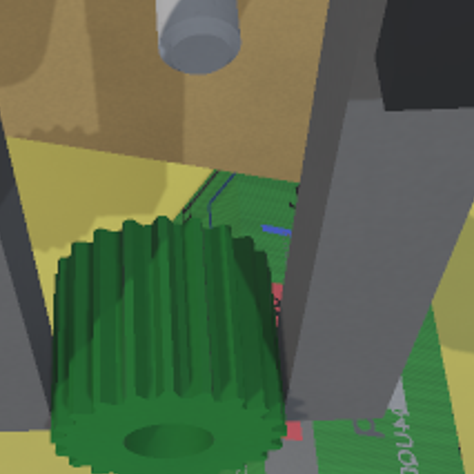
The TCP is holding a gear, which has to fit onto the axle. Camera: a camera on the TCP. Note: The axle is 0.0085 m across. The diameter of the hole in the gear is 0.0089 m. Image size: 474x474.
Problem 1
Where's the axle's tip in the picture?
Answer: (200, 55)
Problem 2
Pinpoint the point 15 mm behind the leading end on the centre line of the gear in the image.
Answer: (167, 405)
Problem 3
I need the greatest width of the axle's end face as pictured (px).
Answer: 60 px
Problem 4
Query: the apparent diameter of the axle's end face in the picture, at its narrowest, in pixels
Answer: 40 px
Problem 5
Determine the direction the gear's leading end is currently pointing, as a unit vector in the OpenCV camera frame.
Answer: [-0.03, -0.86, 0.51]
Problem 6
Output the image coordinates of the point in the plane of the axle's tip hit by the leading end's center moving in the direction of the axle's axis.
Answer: (155, 145)
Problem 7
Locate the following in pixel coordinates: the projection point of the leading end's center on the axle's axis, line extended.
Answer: (212, 197)
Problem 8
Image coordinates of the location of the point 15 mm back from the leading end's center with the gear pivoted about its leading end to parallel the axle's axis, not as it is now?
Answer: (169, 407)
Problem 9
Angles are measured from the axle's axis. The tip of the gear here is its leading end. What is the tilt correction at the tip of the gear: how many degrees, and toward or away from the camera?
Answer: 2° toward the camera
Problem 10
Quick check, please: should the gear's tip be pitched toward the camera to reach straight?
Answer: Yes
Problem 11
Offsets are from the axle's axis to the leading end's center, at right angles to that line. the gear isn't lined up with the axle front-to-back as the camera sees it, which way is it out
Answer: back, away from the camera
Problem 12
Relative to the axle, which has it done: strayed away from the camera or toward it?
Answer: away
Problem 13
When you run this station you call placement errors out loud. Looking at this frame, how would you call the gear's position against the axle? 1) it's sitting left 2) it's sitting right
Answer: 1
